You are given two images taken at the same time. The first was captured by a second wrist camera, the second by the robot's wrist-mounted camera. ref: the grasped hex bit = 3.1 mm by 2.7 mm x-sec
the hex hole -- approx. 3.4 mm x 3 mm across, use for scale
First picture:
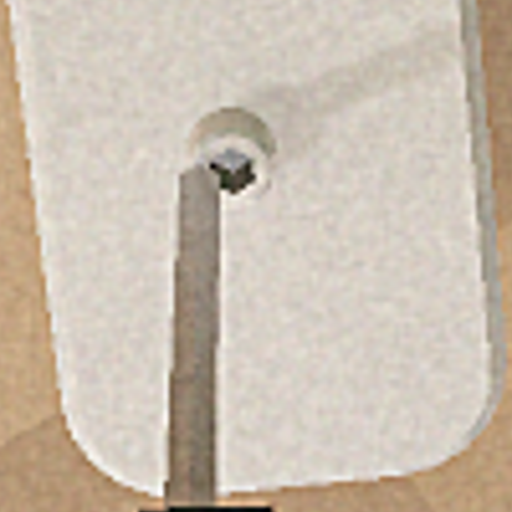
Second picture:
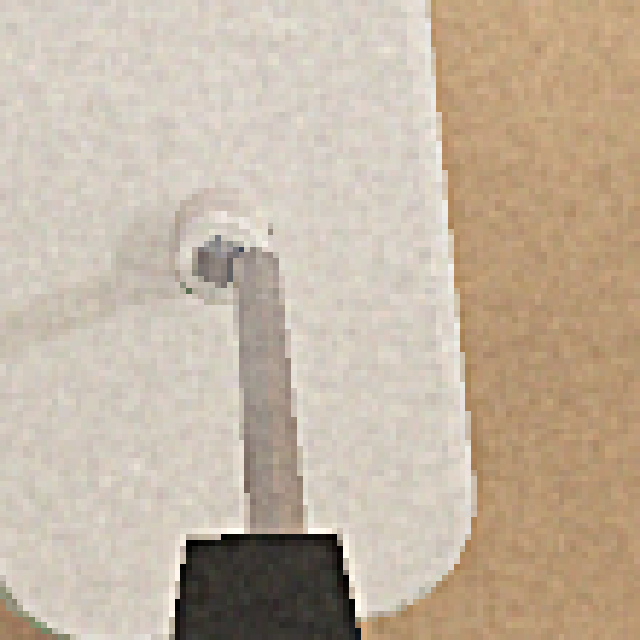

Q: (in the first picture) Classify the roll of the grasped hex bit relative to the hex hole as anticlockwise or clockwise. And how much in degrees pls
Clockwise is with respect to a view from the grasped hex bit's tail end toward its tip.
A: Unclear from this view: probably between 10 degrees clockwise and 18 degrees anticlockwise. A closer look or another angle would help.
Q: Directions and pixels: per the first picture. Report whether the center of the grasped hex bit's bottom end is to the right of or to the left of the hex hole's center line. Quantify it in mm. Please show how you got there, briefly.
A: Tip at [199, 183], hex hole at [231, 171]
Gap along the axis ≈ 1.3 mm
Pushed straight in, it lands at [199, 174]
Its miss has a component of 32.3 px to the left
Scale that way ≈ 15.06 px/mm
Offset = 32.3 / 15.06 = 2.1 mm
Final answer: 2.1 mm left
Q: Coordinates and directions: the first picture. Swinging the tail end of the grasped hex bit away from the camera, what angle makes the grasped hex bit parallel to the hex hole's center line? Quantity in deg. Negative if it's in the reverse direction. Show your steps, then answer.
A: If it were straight, the grasped hex bit would be seen about 25° from end-on
It's seen about 29° from end-on
Its tail end leans 29 - 25 = 4° further from the camera, so its tip points nearer to the camera
Final answer: -4
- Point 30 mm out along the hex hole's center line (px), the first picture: [244, 414]
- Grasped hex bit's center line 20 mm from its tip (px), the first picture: [195, 356]
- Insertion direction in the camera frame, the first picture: [-0.02, -0.22, 0.98]
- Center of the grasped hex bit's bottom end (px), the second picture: [256, 268]
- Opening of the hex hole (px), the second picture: [220, 261]
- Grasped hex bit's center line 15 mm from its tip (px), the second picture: [265, 388]
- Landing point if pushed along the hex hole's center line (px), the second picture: [256, 258]
